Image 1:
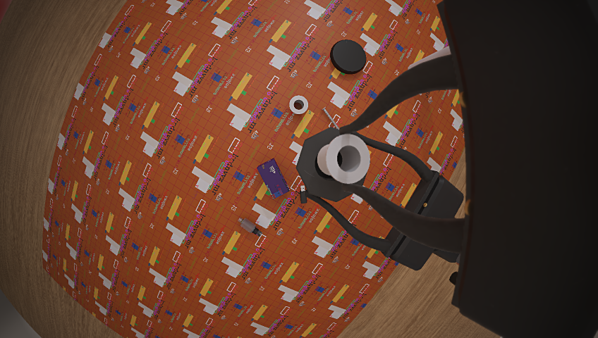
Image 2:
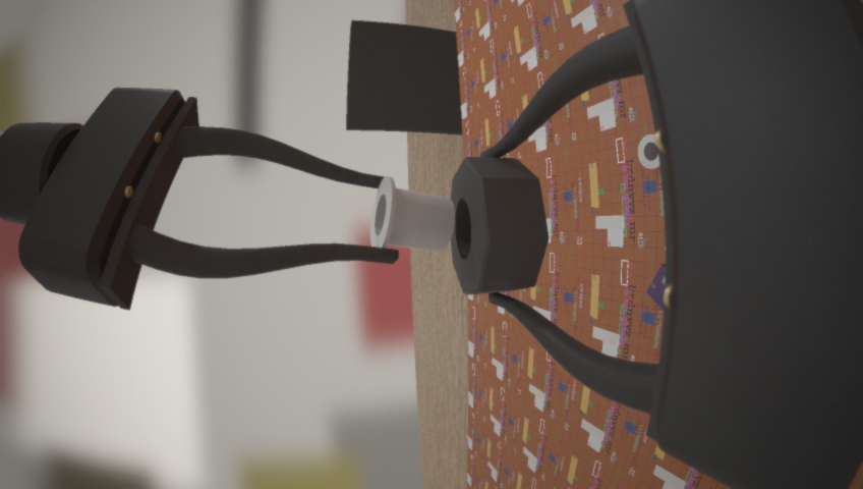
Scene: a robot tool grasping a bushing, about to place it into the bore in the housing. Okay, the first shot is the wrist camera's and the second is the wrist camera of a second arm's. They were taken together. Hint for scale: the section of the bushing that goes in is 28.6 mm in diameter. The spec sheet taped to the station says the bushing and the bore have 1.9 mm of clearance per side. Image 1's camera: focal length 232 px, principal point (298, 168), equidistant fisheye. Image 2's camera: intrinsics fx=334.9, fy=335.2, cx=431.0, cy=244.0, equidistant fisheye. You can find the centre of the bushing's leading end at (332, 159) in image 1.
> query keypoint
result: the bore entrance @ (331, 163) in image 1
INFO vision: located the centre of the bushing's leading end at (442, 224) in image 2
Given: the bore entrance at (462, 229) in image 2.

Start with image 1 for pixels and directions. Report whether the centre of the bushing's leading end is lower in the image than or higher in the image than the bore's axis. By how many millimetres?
Higher, 4.1 mm
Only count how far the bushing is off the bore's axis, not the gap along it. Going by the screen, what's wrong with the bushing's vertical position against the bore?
It's high
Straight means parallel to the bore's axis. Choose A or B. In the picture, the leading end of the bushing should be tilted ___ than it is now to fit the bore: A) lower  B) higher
B
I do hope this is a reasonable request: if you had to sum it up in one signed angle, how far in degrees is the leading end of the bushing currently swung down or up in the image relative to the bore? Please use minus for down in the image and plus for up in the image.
-2°
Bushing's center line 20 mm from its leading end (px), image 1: (341, 159)
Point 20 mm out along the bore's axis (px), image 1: (334, 164)
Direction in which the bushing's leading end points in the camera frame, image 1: [-0.26, -0.02, 0.97]
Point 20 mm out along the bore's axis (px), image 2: (424, 230)
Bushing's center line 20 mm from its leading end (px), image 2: (406, 218)
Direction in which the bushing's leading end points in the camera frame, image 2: [0.92, 0.12, 0.38]
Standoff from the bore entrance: 10.0 mm
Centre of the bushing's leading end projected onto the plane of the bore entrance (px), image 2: (460, 223)
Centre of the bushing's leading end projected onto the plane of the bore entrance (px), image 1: (330, 159)
